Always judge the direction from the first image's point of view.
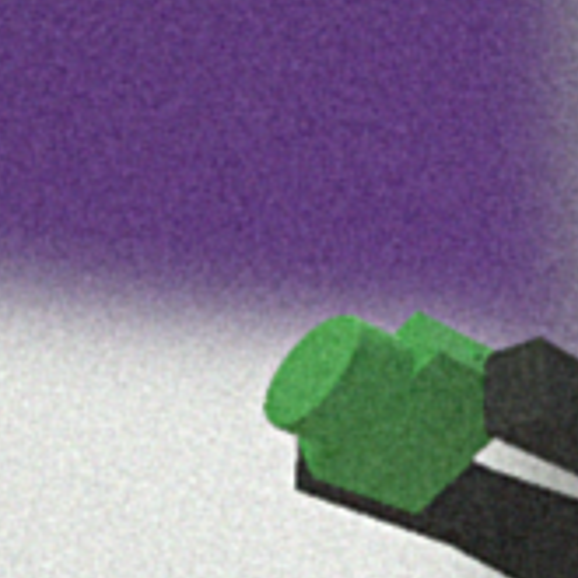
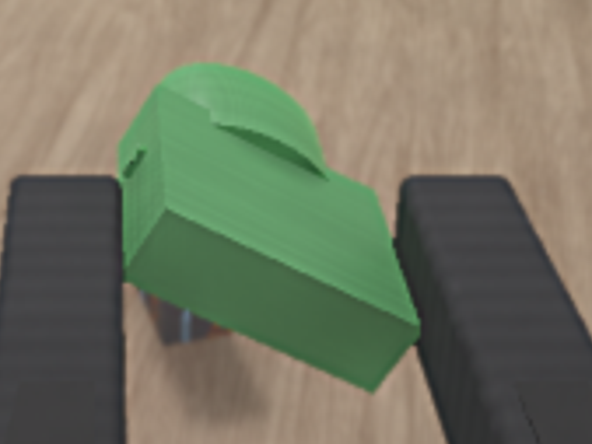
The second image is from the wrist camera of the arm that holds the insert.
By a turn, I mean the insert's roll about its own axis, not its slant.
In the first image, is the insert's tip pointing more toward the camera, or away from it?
toward
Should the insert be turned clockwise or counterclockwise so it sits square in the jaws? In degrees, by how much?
clockwise, 29°
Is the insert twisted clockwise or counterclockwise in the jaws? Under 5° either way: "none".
counterclockwise
